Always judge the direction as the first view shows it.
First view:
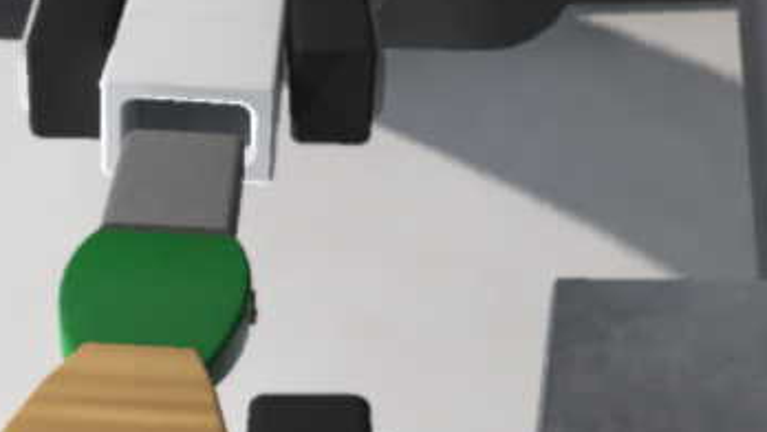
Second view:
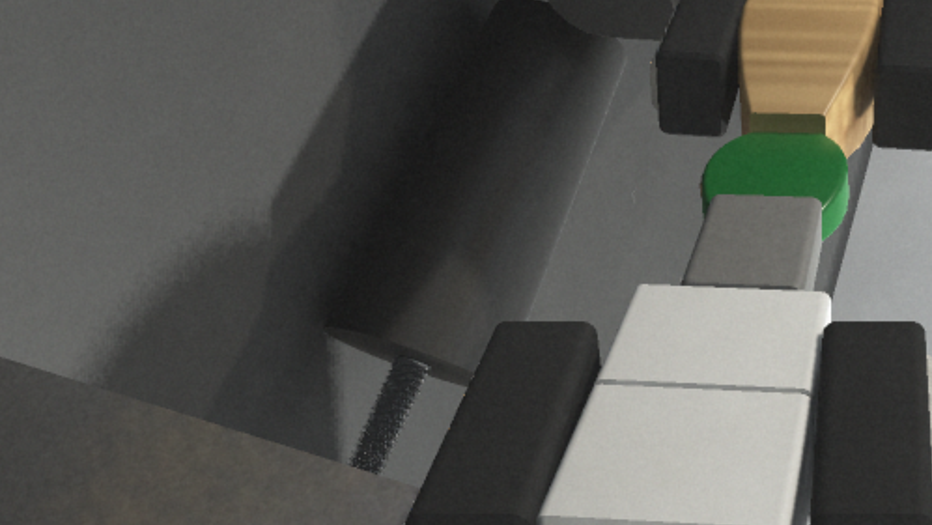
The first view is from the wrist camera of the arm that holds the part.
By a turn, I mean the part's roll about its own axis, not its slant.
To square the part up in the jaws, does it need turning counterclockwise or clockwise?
counterclockwise
